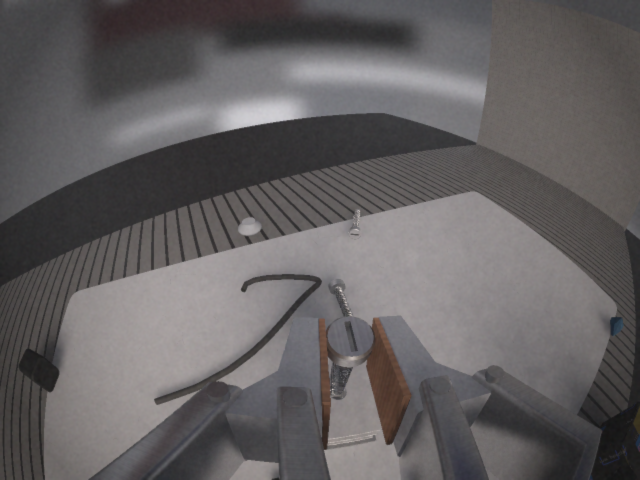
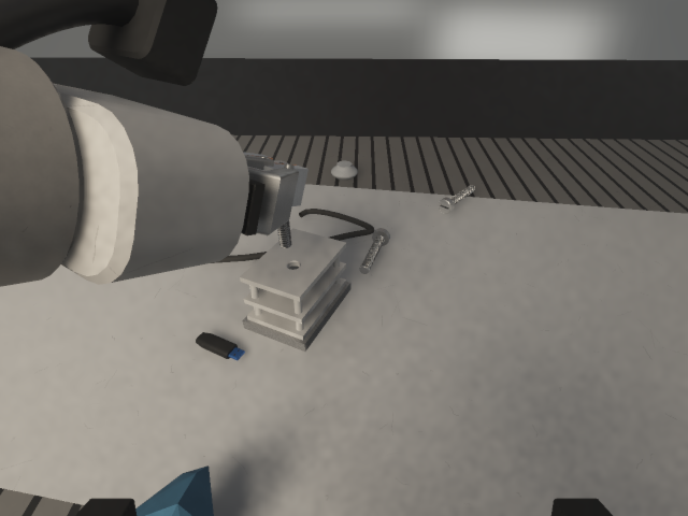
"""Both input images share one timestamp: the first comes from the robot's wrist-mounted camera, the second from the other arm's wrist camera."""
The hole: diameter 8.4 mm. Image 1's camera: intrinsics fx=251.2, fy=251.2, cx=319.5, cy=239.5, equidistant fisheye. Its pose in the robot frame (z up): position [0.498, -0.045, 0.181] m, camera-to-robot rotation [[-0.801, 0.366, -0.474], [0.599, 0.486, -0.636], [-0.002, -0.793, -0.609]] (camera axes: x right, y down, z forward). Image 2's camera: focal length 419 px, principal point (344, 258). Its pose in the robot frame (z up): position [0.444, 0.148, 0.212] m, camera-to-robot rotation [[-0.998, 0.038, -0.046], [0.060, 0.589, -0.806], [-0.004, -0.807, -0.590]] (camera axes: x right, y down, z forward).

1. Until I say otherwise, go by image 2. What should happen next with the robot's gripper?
Swing the gripped bolt's upper end 3 degrees away from the viewer, pivoting on its lower end. Move the gripped bolt 4 mm to the right and 1 mm away from the viewer. Then push it straight in.
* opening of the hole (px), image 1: (337, 392)
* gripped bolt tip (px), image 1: (336, 387)
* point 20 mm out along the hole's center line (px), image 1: (340, 379)
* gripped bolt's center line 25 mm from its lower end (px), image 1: (341, 370)
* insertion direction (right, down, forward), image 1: [0.00, 0.79, 0.61]
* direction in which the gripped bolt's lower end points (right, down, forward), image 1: [-0.03, 0.77, 0.64]
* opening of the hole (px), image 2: (293, 265)
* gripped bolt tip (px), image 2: (285, 245)
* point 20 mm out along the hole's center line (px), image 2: (291, 239)
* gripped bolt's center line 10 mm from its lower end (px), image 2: (284, 232)
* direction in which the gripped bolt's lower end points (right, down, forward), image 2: [0.00, 0.78, 0.63]
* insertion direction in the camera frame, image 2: [0.00, 0.81, 0.59]
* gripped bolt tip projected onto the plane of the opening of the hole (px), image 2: (288, 266)
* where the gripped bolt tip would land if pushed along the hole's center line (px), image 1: (334, 397)
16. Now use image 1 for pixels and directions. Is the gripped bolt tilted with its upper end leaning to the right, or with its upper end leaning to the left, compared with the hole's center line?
right
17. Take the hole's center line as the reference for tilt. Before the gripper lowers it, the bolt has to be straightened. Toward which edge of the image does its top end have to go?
Left
